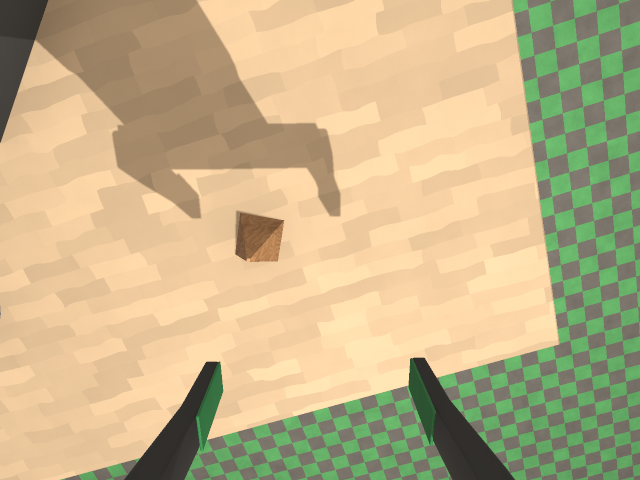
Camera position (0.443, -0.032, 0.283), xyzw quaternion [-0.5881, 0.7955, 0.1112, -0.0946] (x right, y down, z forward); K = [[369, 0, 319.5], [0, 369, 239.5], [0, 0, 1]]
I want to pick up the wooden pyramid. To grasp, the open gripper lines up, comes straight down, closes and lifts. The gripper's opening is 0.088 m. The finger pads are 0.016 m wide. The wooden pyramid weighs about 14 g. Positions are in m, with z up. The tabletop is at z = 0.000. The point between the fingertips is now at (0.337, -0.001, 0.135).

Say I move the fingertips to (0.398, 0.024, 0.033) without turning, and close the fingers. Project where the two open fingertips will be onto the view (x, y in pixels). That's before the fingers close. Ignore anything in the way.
(189, 219) and (316, 217)

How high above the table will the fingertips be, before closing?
0.033 m

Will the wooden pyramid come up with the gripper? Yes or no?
No

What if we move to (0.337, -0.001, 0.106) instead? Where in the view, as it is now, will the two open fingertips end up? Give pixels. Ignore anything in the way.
(234, 342) and (396, 339)

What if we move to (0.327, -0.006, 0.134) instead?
(238, 390) and (422, 386)

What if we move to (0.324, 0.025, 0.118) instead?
(191, 388) and (358, 384)

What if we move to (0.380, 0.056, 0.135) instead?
(65, 329) and (263, 326)
